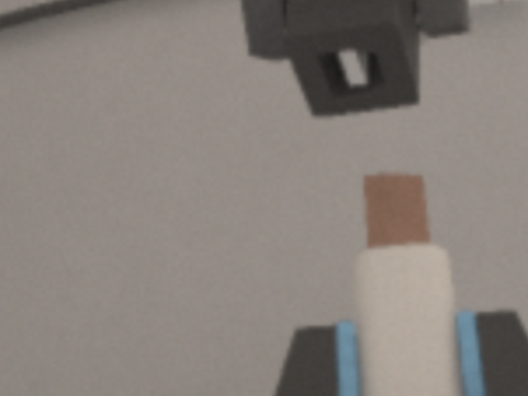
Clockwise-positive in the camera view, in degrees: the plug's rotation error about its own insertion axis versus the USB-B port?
10°
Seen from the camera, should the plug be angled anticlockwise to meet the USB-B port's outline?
Yes
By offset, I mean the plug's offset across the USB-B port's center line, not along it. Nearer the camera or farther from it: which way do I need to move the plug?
Nearer the camera.
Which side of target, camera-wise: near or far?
Far.
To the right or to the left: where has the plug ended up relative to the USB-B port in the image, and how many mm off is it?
To the right, 6 mm
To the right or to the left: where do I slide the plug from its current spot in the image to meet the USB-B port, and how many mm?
To the left, 6 mm
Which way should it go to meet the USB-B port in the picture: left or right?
Left
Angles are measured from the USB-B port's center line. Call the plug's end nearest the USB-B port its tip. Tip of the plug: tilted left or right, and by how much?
Left by 5°
